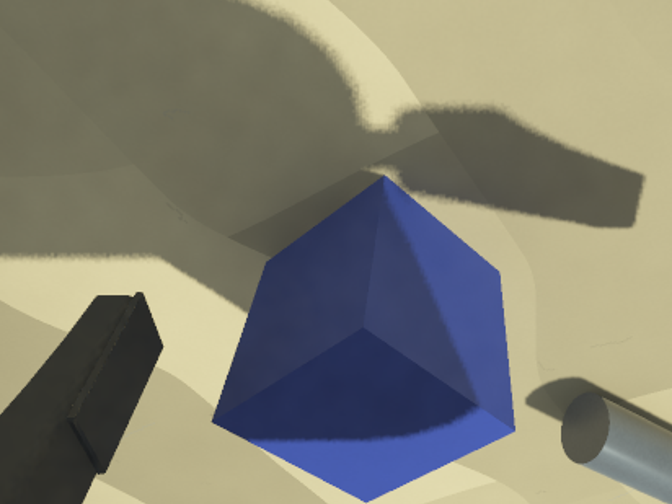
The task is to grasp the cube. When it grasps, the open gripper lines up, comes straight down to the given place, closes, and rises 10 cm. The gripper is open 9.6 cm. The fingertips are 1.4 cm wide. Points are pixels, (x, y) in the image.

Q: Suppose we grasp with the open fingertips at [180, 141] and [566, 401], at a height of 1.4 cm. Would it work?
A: Yes.
